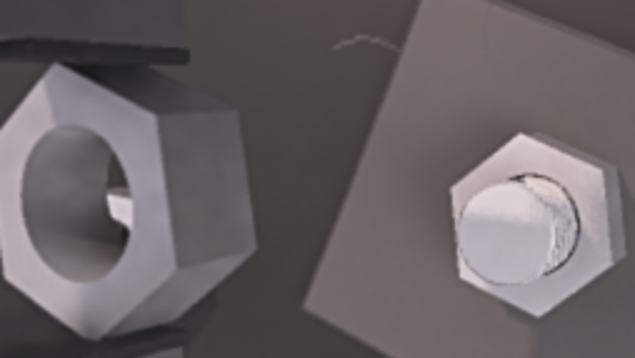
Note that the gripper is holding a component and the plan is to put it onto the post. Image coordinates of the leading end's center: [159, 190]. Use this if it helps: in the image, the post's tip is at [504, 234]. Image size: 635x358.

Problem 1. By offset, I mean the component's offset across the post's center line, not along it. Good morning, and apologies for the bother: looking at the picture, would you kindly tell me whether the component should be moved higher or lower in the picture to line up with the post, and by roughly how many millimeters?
Lower, by 8.3 mm
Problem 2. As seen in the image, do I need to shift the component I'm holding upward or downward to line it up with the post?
downward
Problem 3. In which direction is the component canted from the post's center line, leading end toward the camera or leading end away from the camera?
toward
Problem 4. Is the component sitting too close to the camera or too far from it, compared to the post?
Too far
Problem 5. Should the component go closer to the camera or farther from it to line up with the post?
Closer
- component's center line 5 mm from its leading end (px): [110, 198]
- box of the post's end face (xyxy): [455, 182, 554, 286]
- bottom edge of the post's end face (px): [513, 285]
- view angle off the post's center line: 18°
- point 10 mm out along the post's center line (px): [470, 246]
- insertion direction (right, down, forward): [0.56, 0.02, 0.83]
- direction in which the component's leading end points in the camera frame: [0.63, -0.04, 0.78]
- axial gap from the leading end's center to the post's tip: 32.0 mm
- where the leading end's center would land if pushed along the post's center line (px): [353, 173]
